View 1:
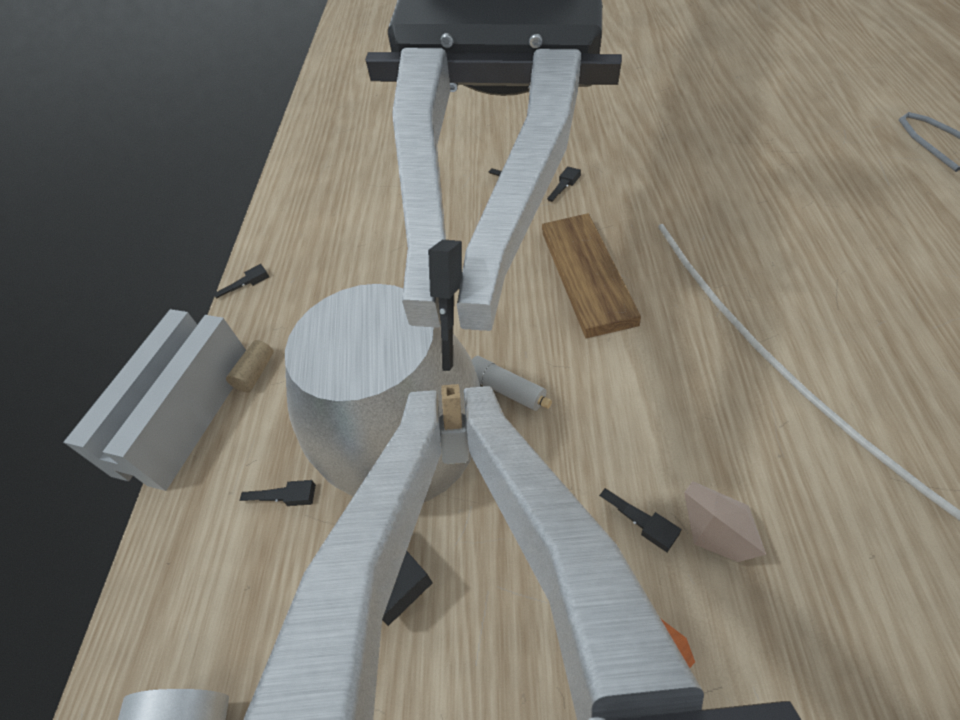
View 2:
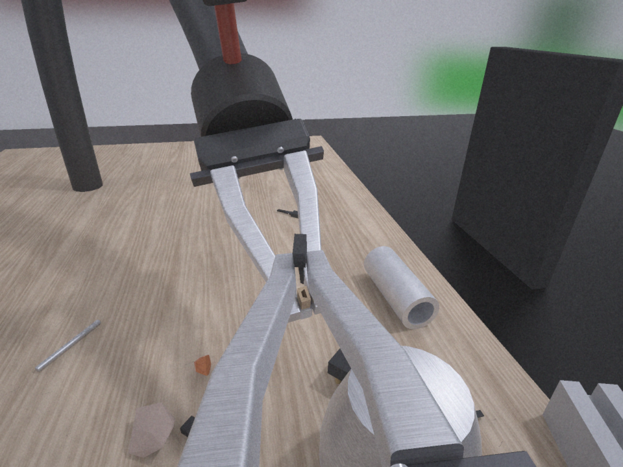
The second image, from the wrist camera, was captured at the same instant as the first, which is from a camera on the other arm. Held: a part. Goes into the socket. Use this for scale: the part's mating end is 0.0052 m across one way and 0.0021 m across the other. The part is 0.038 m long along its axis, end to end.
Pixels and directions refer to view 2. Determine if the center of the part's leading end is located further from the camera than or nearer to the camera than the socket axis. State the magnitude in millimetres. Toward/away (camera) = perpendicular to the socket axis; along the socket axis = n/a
Further, 3.6 mm
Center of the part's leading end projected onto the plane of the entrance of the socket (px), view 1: x=450, y=397
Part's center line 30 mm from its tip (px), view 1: x=446, y=273
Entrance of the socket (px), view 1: x=450, y=391
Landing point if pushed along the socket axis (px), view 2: x=302, y=288
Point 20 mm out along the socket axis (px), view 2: x=304, y=278
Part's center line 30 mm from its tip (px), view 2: x=300, y=252
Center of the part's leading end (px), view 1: x=448, y=368
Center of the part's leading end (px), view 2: x=302, y=280
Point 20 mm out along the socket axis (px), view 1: x=446, y=333
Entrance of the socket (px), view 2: x=303, y=293

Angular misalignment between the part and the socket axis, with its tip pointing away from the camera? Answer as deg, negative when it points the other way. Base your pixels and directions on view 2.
-1

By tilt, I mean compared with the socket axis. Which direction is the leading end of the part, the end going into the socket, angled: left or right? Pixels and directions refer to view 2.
right
